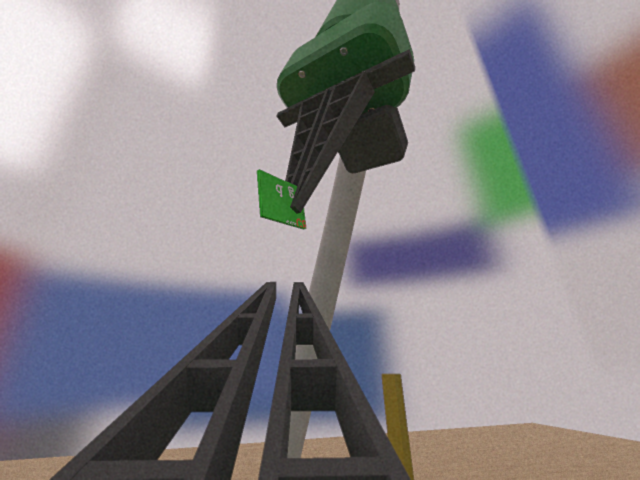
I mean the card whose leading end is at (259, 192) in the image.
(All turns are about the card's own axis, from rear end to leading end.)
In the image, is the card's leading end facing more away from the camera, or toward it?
Toward
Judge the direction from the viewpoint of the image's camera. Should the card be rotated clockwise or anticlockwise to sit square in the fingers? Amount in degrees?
Clockwise, 9 degrees
